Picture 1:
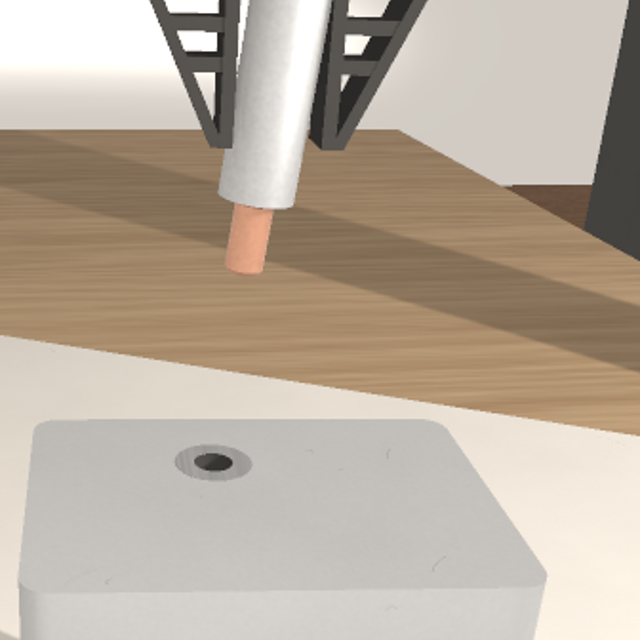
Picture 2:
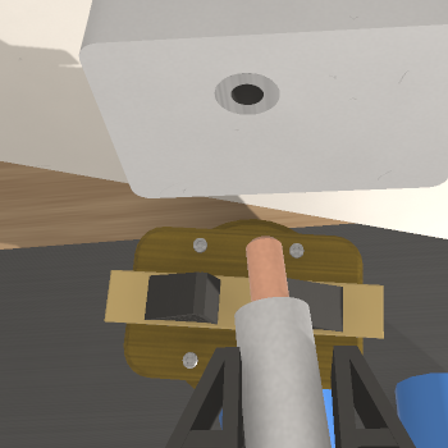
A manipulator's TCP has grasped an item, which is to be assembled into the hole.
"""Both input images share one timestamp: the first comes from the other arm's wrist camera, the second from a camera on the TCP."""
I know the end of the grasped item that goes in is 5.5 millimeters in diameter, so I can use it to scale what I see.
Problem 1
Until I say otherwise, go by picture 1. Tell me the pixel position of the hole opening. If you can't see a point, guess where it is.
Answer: (213, 462)
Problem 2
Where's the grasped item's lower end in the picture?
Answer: (242, 272)
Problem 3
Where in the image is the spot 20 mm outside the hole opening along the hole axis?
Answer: (219, 342)
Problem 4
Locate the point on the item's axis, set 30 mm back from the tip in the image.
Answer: (280, 57)
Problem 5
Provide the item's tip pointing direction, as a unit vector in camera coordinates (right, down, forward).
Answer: [-0.13, 0.90, 0.42]
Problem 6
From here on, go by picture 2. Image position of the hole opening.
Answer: (247, 94)
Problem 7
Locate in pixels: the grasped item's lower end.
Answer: (263, 242)
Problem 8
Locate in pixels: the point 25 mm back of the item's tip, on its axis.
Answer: (285, 420)
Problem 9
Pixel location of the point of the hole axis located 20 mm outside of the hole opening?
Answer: (245, 188)
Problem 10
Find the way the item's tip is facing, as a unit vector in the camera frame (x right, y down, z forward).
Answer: [-0.11, -0.73, 0.67]
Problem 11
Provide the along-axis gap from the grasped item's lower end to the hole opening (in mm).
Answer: 30.3 mm
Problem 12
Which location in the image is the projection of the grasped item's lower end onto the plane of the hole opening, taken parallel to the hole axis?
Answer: (262, 90)
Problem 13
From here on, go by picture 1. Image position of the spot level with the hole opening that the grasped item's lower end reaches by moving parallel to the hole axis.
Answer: (231, 459)
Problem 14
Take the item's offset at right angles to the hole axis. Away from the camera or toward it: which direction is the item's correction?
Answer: Toward the camera.
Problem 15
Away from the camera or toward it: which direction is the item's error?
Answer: Away from the camera.
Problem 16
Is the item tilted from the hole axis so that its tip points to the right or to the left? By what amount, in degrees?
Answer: left, 6 degrees
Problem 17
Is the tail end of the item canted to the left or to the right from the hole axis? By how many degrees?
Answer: right, 6 degrees
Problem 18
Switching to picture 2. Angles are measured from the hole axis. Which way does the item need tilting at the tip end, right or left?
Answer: Right
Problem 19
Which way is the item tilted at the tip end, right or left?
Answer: Left
